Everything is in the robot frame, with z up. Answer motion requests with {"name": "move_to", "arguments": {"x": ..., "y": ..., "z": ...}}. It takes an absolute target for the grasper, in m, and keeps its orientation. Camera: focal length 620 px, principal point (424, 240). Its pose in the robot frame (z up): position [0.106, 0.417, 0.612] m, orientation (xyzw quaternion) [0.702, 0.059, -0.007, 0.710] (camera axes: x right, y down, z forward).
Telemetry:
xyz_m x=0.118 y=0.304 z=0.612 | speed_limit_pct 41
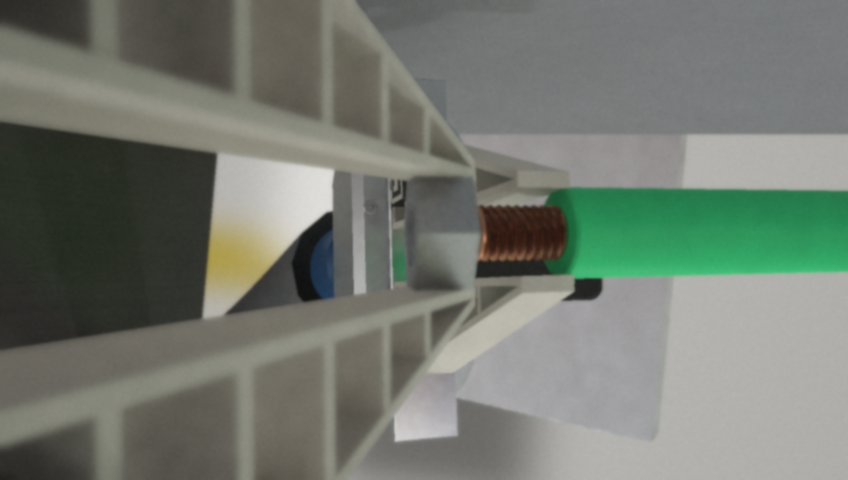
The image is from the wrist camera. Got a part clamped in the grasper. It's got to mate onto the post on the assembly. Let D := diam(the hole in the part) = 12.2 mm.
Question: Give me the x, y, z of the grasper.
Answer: x=0.118 y=0.304 z=0.612
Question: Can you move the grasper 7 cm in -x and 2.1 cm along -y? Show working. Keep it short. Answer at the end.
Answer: Now at x=0.118 y=0.304 z=0.612
Move by x=-0.070 y=-0.021 z=0.000
x: 0.118 - 0.070 = 0.048
y: 0.304 - 0.021 = 0.283
z: 0.612 + 0.000 = 0.612
=> {"name": "move_to", "arguments": {"x": 0.048, "y": 0.283, "z": 0.612}}
